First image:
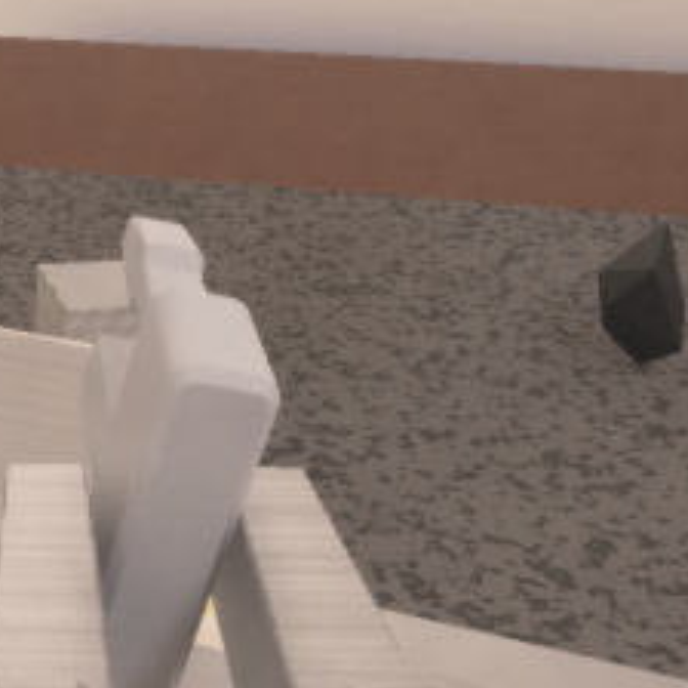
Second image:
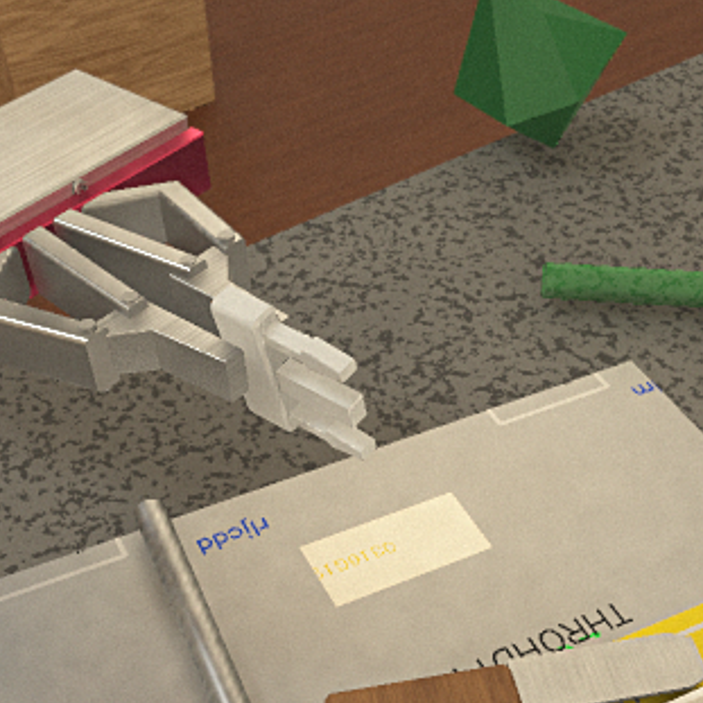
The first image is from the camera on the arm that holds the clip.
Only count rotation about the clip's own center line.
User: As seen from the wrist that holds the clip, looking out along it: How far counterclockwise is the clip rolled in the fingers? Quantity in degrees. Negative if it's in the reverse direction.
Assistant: -12

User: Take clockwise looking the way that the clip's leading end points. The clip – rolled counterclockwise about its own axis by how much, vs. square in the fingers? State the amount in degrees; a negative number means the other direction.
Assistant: -12

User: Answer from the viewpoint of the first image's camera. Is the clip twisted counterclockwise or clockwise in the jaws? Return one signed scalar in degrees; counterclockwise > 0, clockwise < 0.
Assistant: -12
